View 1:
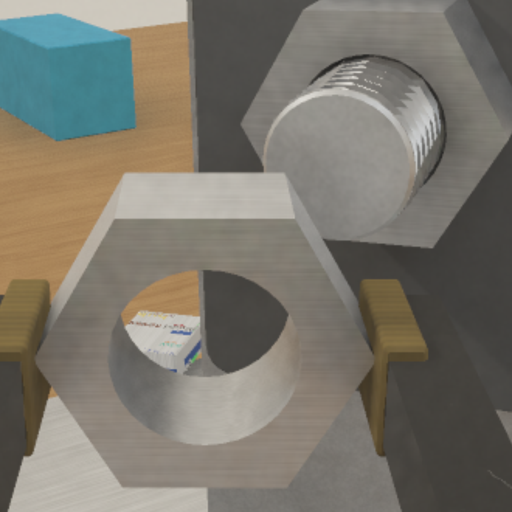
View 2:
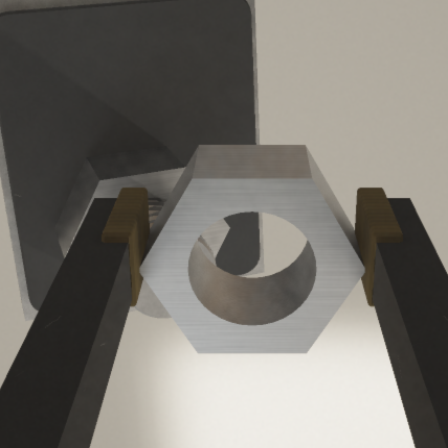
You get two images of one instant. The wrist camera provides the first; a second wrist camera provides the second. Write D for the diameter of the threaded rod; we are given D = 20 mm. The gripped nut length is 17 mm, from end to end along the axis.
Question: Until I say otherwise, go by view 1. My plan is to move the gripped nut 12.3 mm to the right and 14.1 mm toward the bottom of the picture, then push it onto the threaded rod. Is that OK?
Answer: No. That move goes the wrong way. Tilt the gripped nut's rear end 20.5° to the left, pivoting on its leading end. Shift the gripped nut 12.3 mm to the right and 14.1 mm toward the top of the picture. Then guide it straight on.
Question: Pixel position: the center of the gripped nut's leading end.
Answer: (204, 299)
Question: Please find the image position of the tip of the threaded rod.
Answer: (336, 168)
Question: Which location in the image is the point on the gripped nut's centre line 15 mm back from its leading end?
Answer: (204, 352)
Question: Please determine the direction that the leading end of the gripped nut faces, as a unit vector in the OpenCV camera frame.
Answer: [0.00, -0.39, 0.92]
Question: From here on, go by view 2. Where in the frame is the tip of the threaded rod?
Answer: (171, 276)
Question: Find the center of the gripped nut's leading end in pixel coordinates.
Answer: (252, 227)
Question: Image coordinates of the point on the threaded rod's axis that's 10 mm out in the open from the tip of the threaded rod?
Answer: (184, 299)
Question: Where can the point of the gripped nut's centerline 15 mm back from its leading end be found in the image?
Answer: (252, 264)
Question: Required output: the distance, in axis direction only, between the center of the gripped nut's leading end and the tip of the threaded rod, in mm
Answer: 13.2 mm
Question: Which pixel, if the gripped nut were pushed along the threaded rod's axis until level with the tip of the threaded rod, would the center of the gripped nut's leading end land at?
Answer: (228, 202)
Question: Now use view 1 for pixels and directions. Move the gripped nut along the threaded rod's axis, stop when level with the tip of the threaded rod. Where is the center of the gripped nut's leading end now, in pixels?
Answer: (239, 261)
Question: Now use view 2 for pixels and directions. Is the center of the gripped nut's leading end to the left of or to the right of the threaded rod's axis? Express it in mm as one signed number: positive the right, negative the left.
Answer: 12.3
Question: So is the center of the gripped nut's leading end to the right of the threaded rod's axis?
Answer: yes
